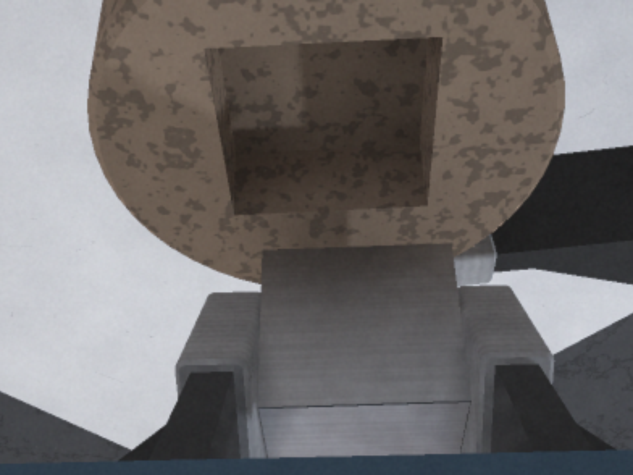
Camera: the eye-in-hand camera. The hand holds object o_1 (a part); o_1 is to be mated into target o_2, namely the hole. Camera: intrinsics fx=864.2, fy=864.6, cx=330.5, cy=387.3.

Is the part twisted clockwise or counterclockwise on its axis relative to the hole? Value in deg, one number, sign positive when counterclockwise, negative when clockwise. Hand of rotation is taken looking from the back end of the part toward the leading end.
0

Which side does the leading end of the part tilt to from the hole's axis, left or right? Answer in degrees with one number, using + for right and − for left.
1

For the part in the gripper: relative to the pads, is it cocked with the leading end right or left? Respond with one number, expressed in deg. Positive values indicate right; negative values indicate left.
-1

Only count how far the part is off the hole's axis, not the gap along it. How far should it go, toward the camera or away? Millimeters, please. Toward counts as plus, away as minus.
+23.5 mm
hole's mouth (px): [327, 135]
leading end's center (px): [357, 304]
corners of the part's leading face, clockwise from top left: [262, 249], [451, 242], [437, 350], [277, 356]
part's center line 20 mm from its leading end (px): [362, 423]
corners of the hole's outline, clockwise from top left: [204, 48], [442, 36], [427, 206], [234, 215]
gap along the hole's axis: 9.4 mm
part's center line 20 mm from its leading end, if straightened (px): [365, 423]
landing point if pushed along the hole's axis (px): [353, 254]
